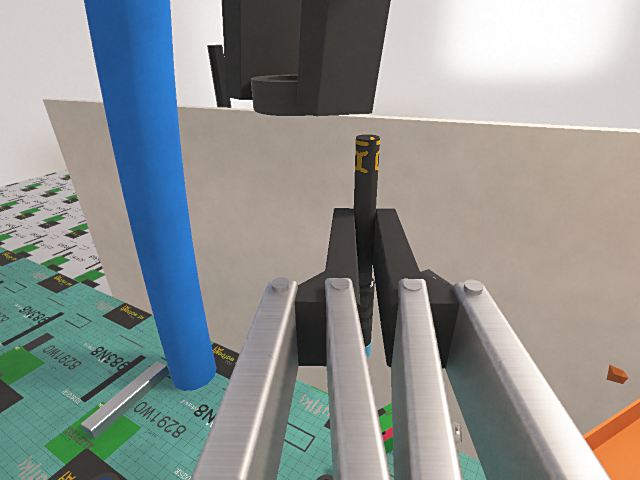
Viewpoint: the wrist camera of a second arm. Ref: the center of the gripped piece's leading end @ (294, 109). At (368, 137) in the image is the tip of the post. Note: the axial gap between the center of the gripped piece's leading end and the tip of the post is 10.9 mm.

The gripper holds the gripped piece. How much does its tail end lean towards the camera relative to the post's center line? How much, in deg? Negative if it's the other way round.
0

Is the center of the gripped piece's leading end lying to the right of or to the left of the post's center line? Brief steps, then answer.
Leading end at (294, 109), post at (368, 137)
Gap along the axis ≈ 10.9 mm
Pushed straight on, it lands at (296, 147)
Its miss has a component of 71.7 px to the left
Scale that way ≈ 3.18 px/mm
Offset = 71.7 / 3.18 = 22.5 mm
So: Left

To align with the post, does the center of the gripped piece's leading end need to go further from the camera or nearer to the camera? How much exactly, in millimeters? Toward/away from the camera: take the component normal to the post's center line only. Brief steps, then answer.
Leading end at (294, 109), post at (368, 137)
Gap along the axis ≈ 10.9 mm
Pushed straight on, it lands at (296, 147)
Its miss has a component of 9.9 px nearer to the camera
Scale that way ≈ 0.74 px/mm
Offset = 9.9 / 0.74 = 13.4 mm
So: Further, 13.4 mm

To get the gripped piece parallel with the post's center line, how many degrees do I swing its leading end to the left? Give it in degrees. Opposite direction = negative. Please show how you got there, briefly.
Leading end at (294, 109)
10 mm back along its center line: (293, 71)
If it were straight, that would be at (293, 71)
The difference has a component of 0.0 px to the right
At about 3.63 px/mm, that's 0.0 / 3.63 = 0.0 mm
Its tail end leans asin(0.0 / 10) = 0° that way
So: 0
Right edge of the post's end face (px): (380, 137)
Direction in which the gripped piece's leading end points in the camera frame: [0.00, 0.88, 0.47]
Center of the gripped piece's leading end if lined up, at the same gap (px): (369, 102)
